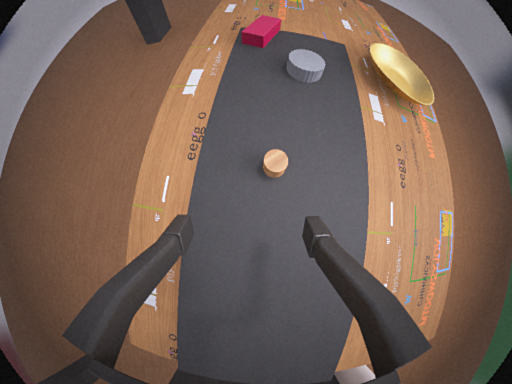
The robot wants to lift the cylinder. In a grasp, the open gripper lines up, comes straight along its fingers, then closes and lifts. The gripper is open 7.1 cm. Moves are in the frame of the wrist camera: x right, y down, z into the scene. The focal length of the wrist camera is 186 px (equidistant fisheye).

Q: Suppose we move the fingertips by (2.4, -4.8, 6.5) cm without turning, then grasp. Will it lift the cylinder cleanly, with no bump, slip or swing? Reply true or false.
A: false
